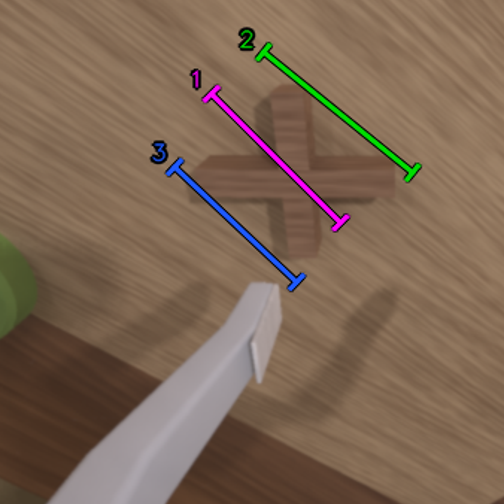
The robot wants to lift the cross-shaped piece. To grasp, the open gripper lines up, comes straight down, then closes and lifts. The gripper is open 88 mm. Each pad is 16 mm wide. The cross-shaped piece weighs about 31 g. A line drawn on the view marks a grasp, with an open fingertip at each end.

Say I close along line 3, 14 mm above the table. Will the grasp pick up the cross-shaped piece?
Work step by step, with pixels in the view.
Open fingertips: (174, 167) and (296, 282)
Way in: clear.
The fingers overlap it by 7 mm from their tips.
They only catch its edge, so the first finger pushes it aside.
Answer: No
